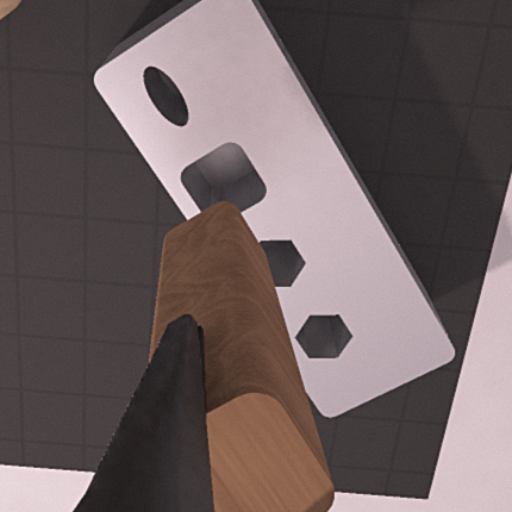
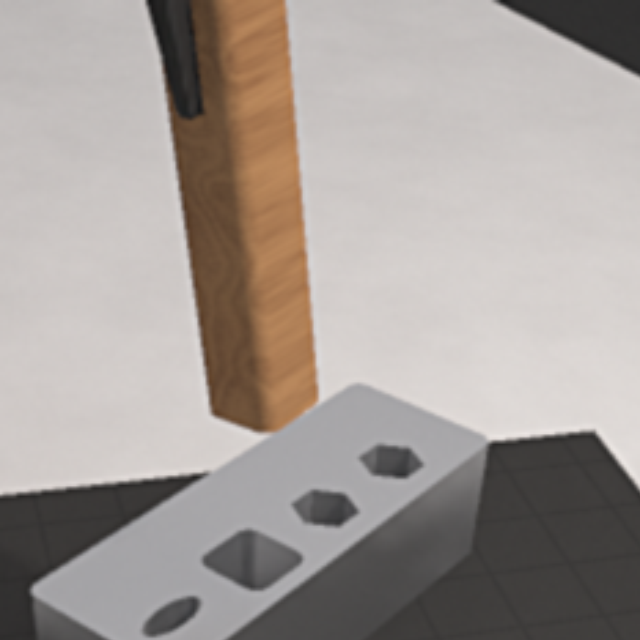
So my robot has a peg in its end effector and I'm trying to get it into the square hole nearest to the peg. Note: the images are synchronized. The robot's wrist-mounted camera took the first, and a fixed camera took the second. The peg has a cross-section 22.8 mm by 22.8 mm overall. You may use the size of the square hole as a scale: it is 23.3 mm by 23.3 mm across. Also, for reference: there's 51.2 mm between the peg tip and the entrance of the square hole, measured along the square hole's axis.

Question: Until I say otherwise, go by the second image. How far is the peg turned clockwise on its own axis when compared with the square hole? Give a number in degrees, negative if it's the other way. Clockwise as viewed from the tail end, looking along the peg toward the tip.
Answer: +1.3
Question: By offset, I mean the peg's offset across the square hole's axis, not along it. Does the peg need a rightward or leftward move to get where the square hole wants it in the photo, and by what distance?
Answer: Leftward, 2 mm
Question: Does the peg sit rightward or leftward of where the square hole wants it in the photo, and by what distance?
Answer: Rightward, 2 mm
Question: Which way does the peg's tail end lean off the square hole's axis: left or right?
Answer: left
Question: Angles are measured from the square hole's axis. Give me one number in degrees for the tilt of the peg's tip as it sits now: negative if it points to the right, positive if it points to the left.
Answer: -7.6°
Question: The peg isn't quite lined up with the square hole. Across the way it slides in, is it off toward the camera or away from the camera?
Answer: toward
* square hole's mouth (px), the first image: (223, 184)
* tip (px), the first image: (215, 251)
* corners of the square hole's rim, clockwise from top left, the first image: (174, 173), (235, 136), (272, 195), (212, 229)
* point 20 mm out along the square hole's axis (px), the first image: (222, 206)
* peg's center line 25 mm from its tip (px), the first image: (217, 282)
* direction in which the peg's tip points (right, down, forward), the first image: [-0.01, -0.32, 0.95]
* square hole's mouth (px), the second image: (252, 559)
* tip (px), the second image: (264, 405)
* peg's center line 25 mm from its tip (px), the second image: (254, 317)
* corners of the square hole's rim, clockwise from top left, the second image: (194, 561), (247, 525), (310, 557), (258, 595)
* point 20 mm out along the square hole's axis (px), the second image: (254, 501)
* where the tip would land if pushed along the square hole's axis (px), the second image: (258, 562)
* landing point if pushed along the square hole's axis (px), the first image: (218, 187)
